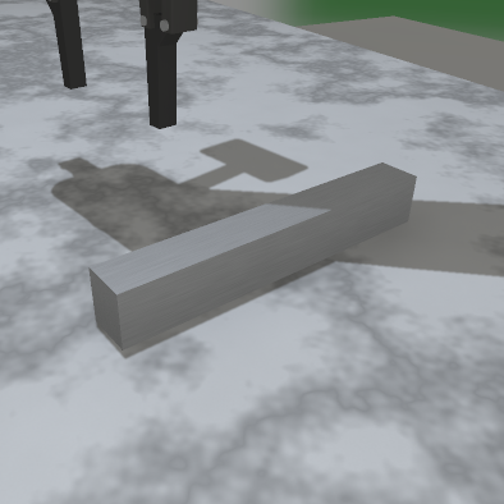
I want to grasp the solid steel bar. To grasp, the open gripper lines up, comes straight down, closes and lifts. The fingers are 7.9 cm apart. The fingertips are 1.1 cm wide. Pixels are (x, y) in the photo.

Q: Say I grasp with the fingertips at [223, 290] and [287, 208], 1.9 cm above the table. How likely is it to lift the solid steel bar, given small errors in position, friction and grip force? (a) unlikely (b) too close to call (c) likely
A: a
